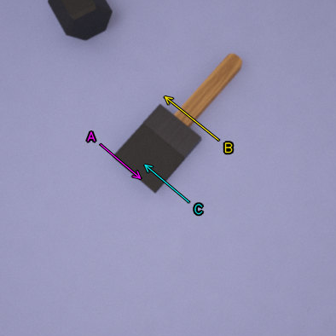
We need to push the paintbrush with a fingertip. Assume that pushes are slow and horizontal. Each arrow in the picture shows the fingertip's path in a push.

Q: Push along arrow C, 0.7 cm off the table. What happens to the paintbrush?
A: It slides, and turns clockwise by about 20° (seen from above).
